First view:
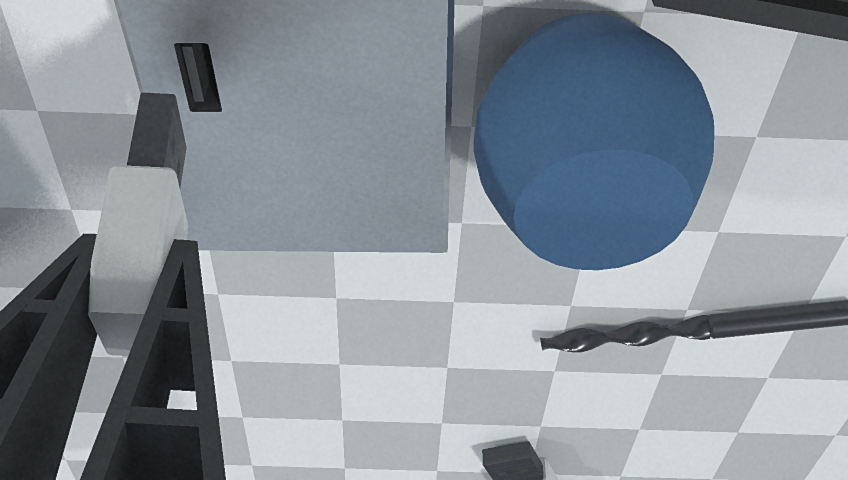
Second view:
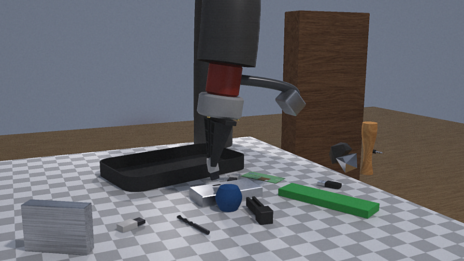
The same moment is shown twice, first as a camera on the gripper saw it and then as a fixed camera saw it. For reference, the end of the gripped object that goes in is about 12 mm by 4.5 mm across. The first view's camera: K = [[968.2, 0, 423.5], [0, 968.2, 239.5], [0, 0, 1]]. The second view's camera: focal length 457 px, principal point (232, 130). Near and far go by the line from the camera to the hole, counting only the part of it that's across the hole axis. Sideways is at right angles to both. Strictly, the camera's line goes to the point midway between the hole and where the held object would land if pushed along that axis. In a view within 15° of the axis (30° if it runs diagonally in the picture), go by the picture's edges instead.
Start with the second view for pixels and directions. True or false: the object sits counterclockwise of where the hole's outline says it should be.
False.
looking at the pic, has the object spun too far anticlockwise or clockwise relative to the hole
clockwise
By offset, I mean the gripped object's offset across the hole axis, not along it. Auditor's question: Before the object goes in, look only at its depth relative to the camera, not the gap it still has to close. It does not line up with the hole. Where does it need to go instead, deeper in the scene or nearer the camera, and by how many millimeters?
Nearer the camera, 2.8 mm
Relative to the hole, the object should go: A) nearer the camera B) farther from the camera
A
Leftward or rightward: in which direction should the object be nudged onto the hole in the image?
Rightward
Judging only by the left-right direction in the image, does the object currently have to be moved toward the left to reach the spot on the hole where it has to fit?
No
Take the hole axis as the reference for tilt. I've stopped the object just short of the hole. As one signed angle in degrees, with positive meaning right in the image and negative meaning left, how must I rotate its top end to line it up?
9.5°
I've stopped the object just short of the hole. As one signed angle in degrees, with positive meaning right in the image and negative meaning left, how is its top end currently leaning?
-9.5°
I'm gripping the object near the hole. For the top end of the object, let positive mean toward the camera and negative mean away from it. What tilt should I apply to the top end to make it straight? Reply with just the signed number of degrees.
-5.3
